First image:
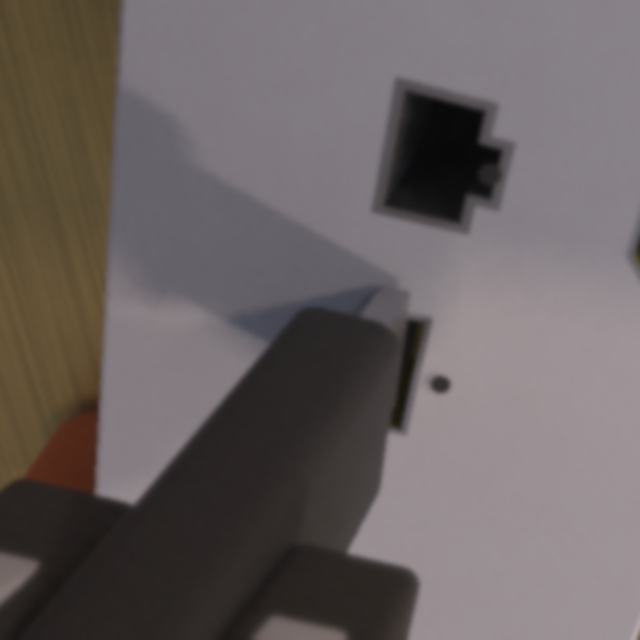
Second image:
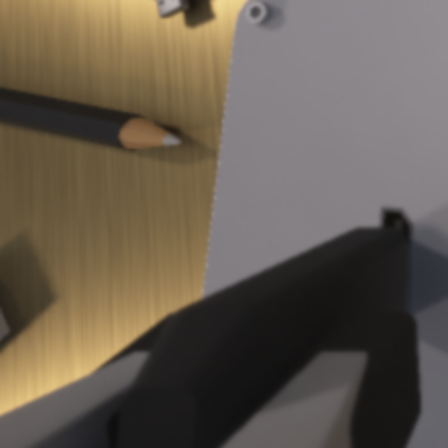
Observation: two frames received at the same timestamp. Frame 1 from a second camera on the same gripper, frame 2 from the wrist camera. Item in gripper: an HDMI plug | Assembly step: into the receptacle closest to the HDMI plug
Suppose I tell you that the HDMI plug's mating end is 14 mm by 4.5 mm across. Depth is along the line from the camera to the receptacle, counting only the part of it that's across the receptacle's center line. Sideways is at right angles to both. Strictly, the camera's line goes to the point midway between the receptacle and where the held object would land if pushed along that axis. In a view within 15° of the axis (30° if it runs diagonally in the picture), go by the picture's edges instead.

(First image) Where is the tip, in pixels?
(381, 343)
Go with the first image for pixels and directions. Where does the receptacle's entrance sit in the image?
(389, 372)
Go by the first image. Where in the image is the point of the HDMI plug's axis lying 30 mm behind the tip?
(200, 616)
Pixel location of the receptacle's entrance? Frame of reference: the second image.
(393, 254)
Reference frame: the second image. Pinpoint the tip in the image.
(397, 279)
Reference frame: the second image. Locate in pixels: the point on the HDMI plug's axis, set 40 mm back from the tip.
(233, 410)
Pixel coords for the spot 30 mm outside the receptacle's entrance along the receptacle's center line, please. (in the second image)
(264, 321)
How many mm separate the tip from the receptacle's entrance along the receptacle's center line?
0.4 mm
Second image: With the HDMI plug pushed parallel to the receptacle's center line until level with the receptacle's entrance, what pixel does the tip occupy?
(399, 278)
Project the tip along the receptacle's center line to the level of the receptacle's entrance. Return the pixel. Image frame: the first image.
(382, 340)
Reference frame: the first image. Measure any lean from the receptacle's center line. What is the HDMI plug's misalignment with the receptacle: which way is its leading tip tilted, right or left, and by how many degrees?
Right, 6 degrees
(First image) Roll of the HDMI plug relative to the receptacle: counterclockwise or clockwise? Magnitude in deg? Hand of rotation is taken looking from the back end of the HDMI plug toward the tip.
Counterclockwise, 3°
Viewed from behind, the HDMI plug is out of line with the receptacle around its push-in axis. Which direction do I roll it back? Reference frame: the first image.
Clockwise
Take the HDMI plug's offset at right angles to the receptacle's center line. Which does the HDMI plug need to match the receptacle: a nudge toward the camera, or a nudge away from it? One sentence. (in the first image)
It needs a nudge away from the camera.
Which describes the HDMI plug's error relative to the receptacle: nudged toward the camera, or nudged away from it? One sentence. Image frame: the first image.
It's nudged toward the camera.
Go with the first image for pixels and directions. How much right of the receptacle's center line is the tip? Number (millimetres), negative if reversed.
-1.9
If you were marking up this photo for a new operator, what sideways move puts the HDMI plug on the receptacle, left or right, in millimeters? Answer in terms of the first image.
Right, 1.9 mm
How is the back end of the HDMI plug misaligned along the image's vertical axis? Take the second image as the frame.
Tilted down
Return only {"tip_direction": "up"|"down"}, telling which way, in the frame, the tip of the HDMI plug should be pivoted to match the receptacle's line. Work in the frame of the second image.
{"tip_direction": "down"}
